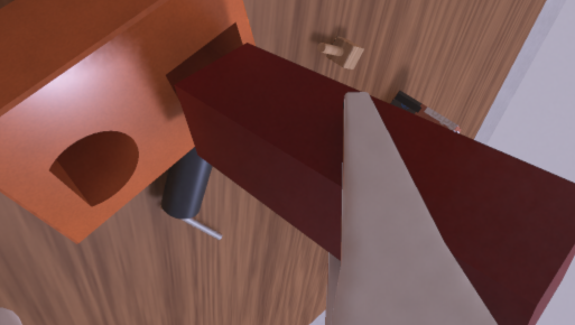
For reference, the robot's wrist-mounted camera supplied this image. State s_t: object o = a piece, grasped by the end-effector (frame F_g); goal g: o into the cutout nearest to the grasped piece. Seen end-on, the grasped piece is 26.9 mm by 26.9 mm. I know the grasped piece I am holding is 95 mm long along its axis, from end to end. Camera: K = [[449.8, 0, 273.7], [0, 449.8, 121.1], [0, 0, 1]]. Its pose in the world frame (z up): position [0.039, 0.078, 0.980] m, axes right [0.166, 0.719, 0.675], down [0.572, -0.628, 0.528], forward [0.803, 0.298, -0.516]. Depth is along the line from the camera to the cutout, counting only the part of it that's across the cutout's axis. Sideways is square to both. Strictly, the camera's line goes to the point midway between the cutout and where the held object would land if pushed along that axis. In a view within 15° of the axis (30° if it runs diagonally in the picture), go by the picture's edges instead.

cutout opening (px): [214, 77]
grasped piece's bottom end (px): [221, 99]
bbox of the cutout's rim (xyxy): [165, 21, 253, 128]
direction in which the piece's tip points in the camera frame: [-0.69, -0.39, 0.61]
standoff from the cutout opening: 9.1 mm
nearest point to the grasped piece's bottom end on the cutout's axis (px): [232, 91]

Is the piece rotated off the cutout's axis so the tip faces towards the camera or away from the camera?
away

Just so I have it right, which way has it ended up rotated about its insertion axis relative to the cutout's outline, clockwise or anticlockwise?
Clockwise

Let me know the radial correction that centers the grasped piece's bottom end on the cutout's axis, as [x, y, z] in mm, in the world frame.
[0.1, 4.1, 0.0]

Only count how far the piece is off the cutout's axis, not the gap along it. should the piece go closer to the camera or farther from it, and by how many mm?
farther from the camera, 1.4 mm

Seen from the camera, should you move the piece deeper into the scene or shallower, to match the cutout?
Deeper

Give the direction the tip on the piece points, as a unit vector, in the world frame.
[0.16, -0.07, -0.99]

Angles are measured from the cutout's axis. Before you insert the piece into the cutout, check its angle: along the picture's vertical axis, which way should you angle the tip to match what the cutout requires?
Up

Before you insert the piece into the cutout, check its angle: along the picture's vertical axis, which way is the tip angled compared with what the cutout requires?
Down

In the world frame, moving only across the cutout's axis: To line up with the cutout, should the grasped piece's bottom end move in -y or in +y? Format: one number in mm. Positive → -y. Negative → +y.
-4.1

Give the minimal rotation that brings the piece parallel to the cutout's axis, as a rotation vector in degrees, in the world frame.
[4, 9, 0]

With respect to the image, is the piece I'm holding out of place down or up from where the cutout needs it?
down
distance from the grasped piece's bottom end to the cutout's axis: 4.1 mm
